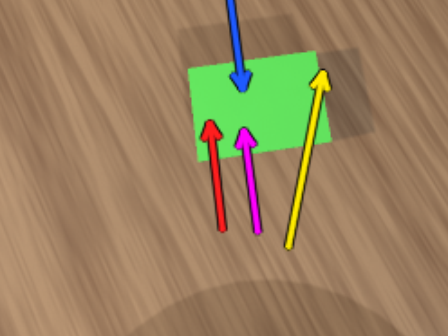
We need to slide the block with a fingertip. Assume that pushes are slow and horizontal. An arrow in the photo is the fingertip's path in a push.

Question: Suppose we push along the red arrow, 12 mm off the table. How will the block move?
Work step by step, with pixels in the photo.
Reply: The push goes from (222, 229) to (209, 123).
In the photo, it goes mostly up.
The center of mass is at (258, 107).
The push's line passes left of the center of mass.
Pushing up, left of the center of mass, turns it clockwise.
Answer: It slides, and turns clockwise by about 30° (seen from above).
